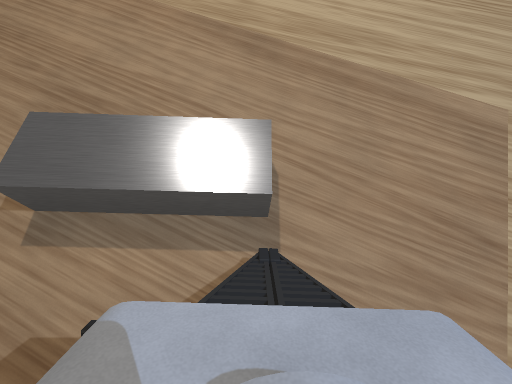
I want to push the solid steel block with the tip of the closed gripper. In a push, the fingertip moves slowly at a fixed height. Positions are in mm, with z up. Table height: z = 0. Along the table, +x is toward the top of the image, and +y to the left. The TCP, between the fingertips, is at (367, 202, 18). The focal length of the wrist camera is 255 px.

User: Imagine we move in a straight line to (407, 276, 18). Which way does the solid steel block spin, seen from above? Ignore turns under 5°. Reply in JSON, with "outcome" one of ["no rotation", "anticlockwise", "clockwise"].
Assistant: {"outcome": "no rotation"}

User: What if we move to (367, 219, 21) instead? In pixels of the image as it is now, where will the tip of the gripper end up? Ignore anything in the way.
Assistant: (238, 257)

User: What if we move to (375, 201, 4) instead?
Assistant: (266, 250)
